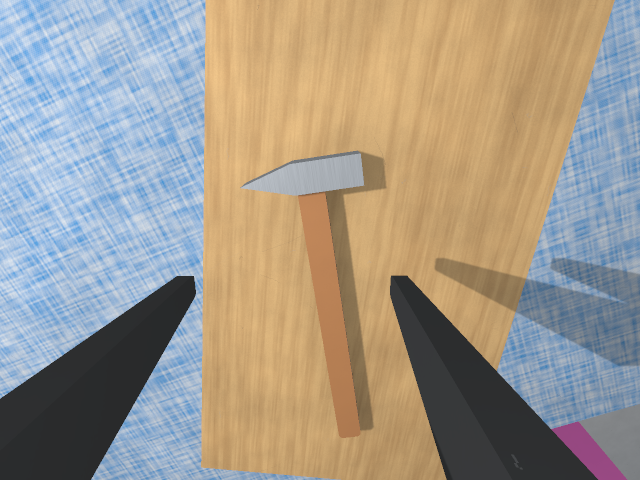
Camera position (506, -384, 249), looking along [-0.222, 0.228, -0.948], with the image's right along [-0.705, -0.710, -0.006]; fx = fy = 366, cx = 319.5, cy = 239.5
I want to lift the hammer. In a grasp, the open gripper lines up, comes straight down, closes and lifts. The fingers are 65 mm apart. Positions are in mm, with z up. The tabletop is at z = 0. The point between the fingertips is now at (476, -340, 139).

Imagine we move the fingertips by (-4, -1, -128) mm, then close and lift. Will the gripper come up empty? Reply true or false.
false

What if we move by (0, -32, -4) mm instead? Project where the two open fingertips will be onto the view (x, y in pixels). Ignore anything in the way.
(261, 216) and (463, 215)

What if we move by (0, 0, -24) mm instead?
(215, 257) and (379, 257)

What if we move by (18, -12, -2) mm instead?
(178, 221) and (381, 221)

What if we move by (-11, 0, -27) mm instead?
(238, 274) and (397, 274)
